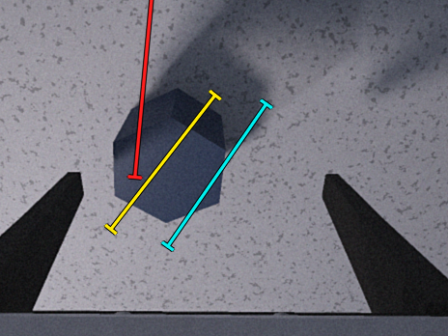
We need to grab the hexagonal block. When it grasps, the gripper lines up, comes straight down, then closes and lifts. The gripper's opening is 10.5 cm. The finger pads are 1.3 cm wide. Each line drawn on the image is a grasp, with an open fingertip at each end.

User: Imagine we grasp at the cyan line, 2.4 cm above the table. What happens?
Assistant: It slips out as the fingers close.
